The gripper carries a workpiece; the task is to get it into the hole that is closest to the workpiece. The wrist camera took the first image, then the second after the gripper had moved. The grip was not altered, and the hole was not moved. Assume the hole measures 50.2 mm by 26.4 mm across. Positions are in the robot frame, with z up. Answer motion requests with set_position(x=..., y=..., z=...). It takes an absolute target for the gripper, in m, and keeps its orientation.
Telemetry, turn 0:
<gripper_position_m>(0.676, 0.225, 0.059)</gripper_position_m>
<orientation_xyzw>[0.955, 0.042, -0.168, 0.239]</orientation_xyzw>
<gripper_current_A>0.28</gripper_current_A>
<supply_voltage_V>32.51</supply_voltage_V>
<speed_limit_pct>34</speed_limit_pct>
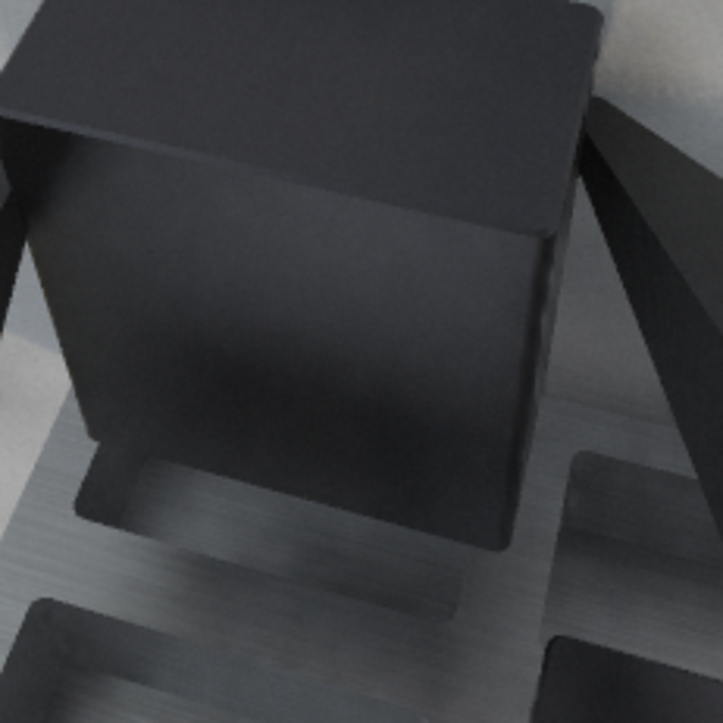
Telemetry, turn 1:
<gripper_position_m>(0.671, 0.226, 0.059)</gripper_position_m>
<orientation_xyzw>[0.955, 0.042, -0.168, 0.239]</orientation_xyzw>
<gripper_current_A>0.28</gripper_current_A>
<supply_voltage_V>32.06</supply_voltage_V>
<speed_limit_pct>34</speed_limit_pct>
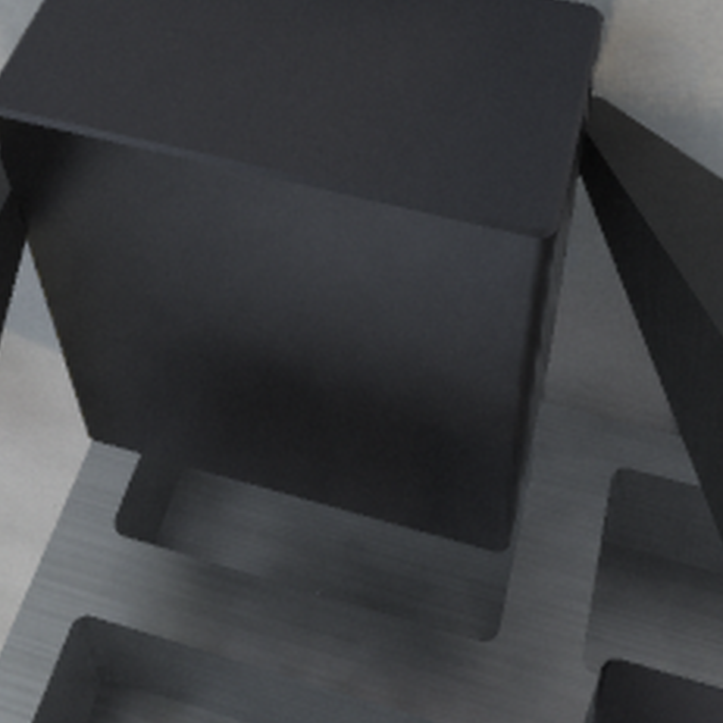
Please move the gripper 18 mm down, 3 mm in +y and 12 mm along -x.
set_position(x=0.659, y=0.229, z=0.041)
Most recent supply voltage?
32.06 V
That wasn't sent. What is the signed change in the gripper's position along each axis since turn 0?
(-0.005, 0.001, 0.000)
